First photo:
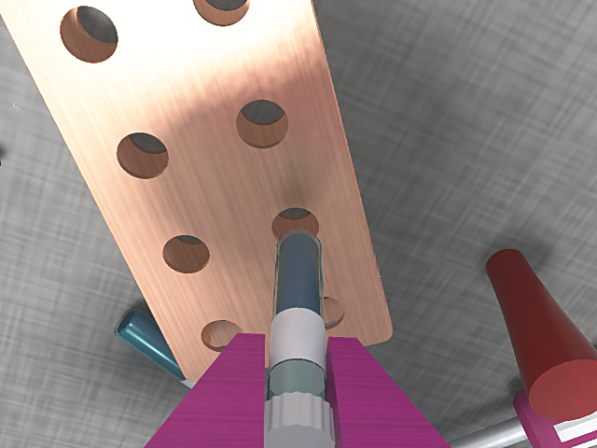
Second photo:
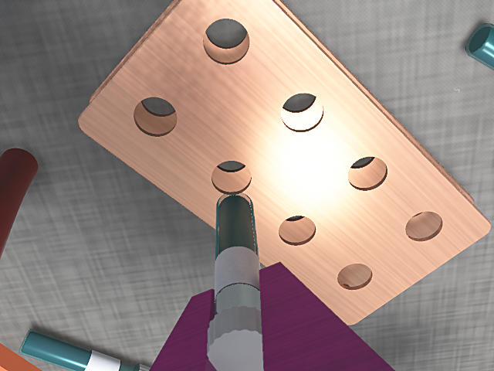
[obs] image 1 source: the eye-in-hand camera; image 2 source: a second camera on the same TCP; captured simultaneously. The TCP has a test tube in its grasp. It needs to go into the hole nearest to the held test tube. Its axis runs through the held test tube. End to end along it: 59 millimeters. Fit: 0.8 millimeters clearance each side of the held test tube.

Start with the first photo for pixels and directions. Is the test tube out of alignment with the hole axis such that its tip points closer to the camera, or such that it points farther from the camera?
Closer

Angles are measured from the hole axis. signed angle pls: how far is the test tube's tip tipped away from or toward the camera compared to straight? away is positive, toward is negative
-2.5°

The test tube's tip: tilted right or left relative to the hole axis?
Right

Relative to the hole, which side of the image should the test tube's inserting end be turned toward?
Left

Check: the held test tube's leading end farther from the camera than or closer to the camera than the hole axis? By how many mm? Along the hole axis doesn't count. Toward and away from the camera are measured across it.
2 mm closer

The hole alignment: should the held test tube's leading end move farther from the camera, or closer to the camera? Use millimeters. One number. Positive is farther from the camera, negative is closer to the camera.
2

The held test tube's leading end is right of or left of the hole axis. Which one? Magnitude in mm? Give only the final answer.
1 mm right

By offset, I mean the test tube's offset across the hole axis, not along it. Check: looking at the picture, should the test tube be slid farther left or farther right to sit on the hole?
Farther left
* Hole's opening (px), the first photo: [295, 228]
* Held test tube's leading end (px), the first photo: [299, 245]
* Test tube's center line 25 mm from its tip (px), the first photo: [298, 314]
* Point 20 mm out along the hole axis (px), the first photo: [297, 272]
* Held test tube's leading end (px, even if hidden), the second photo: [234, 206]
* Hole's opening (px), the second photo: [231, 178]
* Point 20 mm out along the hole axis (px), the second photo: [232, 214]
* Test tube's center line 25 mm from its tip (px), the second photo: [237, 255]
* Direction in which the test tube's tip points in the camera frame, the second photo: [-0.05, -0.48, 0.88]
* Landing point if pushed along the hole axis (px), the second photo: [234, 184]
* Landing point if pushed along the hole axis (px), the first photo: [297, 220]
